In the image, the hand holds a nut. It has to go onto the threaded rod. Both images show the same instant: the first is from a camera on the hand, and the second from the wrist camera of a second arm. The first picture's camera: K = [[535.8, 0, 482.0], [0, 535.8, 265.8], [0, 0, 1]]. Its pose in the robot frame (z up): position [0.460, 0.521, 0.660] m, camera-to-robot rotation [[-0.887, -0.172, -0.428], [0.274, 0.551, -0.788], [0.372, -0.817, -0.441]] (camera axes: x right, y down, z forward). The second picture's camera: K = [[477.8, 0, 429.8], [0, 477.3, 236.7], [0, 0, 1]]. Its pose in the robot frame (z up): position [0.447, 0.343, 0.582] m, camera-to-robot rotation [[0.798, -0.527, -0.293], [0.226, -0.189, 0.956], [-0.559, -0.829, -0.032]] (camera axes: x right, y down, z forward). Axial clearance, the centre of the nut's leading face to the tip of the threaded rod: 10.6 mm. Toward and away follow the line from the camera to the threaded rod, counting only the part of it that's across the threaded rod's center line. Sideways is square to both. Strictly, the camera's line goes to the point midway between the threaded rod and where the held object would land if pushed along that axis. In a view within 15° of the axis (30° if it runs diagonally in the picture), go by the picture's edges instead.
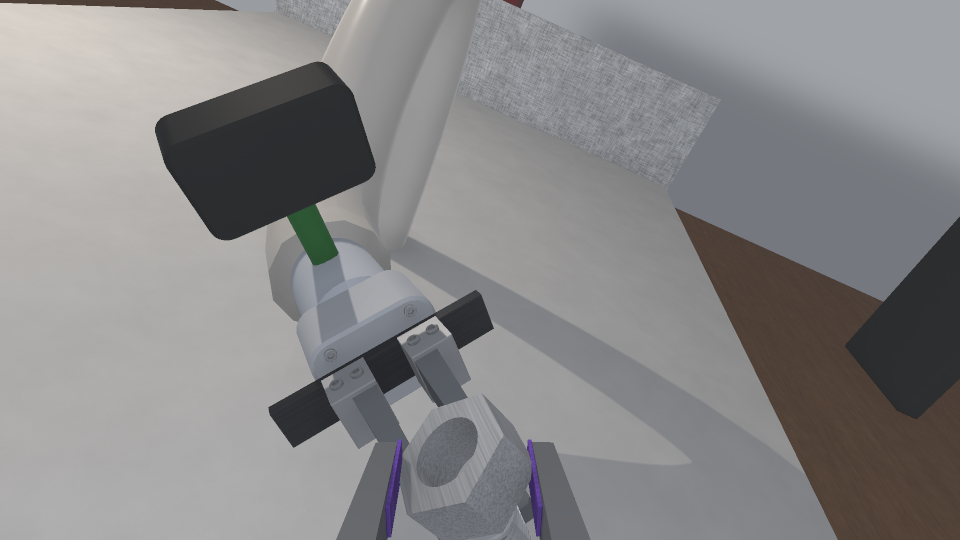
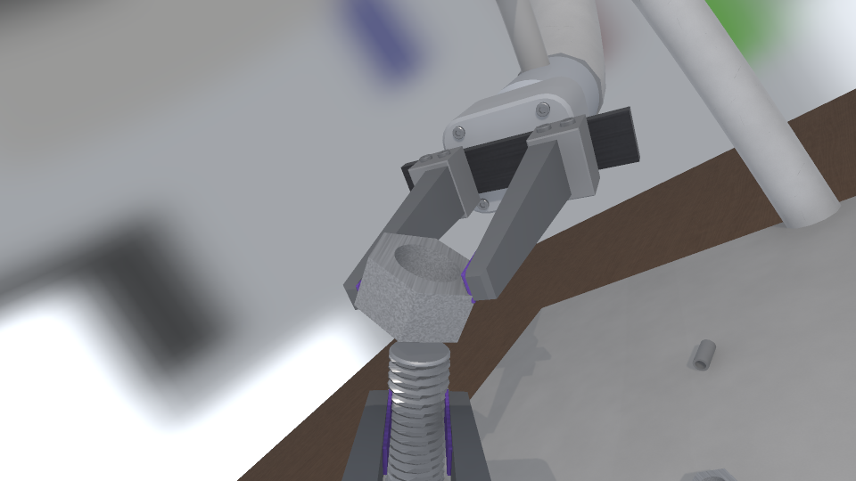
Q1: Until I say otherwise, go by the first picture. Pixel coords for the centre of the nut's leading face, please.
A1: [481, 481]

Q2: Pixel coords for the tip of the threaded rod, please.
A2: [483, 509]

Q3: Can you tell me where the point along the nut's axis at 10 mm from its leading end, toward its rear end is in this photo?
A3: [456, 459]

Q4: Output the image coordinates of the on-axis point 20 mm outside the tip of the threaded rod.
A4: [460, 465]

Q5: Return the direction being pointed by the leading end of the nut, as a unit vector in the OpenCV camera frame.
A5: [0.56, 0.68, 0.47]

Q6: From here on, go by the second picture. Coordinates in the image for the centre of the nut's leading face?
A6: [411, 308]

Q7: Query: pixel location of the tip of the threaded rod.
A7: [419, 349]

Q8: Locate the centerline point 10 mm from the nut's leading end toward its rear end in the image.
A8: [423, 275]

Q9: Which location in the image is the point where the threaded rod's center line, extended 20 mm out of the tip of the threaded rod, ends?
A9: [422, 272]

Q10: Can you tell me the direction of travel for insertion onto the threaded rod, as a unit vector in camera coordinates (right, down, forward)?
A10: [-0.04, 0.98, 0.20]

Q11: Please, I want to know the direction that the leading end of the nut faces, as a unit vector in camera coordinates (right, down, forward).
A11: [-0.31, 0.86, 0.40]

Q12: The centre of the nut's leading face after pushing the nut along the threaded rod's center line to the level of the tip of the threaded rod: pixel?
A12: [409, 348]

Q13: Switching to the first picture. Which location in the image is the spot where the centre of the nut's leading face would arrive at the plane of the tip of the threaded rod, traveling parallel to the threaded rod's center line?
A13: [492, 503]

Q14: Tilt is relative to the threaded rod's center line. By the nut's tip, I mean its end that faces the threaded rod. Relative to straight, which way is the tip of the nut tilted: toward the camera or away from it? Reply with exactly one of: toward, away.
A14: toward

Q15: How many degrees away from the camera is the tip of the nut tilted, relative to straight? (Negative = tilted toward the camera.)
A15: -12°

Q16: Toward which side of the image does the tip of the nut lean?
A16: Right

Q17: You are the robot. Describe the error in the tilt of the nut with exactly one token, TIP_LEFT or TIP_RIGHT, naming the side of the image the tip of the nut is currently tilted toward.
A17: TIP_RIGHT

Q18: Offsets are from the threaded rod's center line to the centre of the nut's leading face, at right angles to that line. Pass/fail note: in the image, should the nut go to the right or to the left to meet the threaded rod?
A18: To the left

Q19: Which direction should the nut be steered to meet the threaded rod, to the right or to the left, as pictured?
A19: It should be steered to the left.

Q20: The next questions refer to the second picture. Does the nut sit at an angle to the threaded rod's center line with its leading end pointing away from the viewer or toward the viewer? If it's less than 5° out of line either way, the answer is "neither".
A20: away

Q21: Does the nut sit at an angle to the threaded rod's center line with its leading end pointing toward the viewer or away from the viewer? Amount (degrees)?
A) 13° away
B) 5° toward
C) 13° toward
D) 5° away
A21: A

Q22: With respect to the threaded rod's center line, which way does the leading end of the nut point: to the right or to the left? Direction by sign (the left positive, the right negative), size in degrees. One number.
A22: 15

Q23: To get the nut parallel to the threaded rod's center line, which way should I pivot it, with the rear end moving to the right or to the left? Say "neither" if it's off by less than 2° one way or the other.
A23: left
